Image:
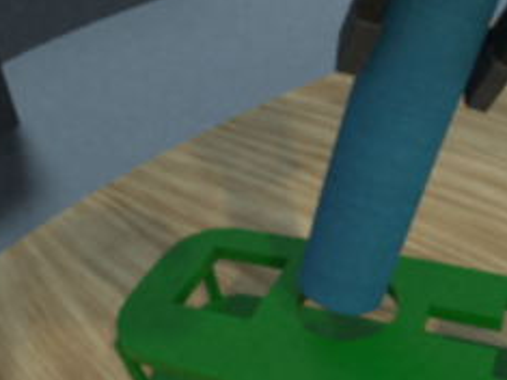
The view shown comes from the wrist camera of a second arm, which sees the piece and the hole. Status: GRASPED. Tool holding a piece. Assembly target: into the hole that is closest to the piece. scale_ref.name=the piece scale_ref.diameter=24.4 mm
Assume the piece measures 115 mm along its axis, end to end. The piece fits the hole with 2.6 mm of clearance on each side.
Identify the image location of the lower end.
(340, 286)

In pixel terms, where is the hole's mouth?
(346, 302)

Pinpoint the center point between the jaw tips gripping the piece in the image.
(412, 71)

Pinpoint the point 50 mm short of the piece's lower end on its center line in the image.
(397, 116)

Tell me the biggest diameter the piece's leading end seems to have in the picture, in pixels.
88 px

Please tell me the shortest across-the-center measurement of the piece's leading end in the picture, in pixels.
48 px

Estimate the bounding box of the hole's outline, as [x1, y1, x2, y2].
[295, 269, 398, 340]

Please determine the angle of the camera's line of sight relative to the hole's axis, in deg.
46°

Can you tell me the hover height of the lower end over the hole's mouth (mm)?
6.9 mm

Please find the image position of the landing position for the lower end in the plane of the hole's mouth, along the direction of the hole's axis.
(342, 304)

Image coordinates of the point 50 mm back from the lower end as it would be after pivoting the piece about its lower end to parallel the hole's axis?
(326, 118)

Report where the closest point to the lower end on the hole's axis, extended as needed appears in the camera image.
(345, 284)

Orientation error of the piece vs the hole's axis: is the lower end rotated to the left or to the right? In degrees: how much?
Left, 19°

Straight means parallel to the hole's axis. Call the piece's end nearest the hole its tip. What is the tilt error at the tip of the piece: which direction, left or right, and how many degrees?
Left, 19°

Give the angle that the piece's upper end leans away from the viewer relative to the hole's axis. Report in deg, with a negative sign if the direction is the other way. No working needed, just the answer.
7

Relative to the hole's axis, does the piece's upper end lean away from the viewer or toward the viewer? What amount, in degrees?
Away, 7°

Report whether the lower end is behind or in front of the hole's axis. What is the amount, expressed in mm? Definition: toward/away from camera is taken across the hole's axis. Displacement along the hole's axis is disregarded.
In front, 0.7 mm

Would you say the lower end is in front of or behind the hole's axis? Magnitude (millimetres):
In front, 0.7 mm
